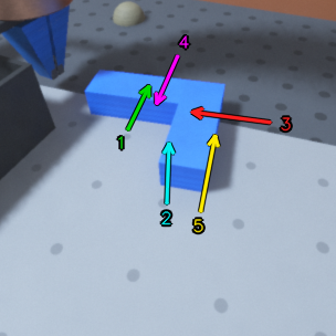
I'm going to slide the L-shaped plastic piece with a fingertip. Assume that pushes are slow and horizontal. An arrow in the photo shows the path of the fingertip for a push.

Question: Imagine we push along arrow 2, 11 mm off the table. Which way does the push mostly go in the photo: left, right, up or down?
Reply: up

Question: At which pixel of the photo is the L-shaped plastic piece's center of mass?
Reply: (167, 114)

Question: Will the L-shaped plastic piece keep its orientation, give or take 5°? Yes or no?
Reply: Yes
